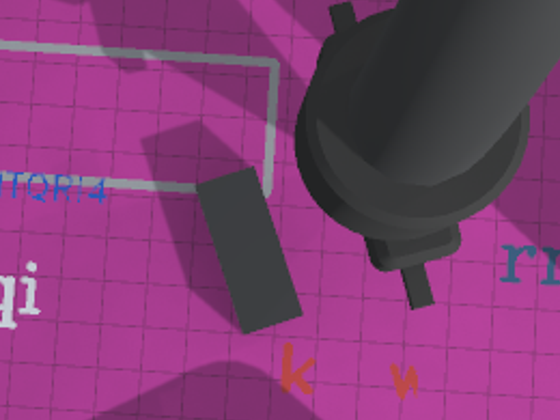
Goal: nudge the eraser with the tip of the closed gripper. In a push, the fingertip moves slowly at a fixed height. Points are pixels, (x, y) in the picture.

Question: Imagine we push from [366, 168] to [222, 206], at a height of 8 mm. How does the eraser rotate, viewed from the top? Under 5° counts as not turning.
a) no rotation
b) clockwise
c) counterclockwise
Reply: c
